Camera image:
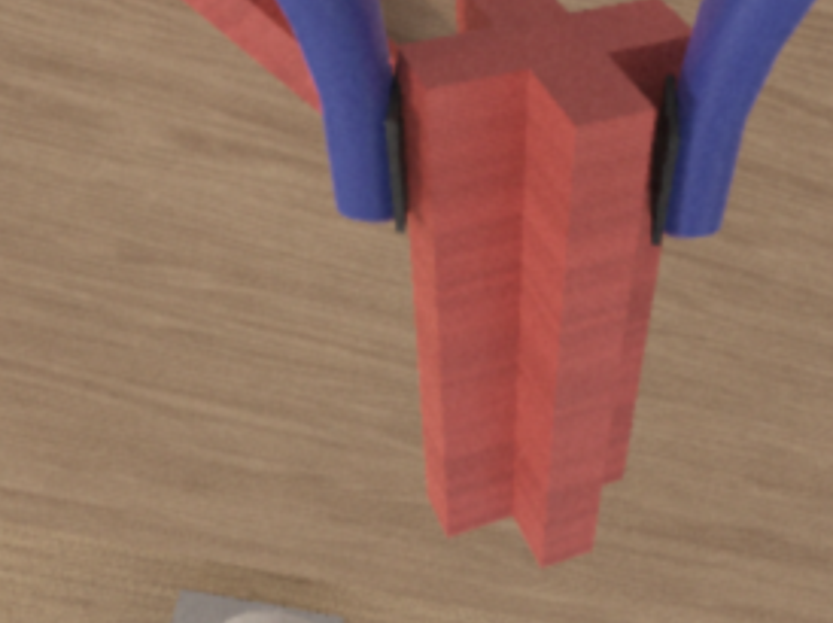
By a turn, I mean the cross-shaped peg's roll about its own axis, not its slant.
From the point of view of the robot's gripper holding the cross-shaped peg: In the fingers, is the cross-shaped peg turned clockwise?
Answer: no
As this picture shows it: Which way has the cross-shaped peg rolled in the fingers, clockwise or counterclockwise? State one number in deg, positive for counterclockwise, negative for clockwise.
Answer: 25.7
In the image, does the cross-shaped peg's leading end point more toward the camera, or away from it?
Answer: away
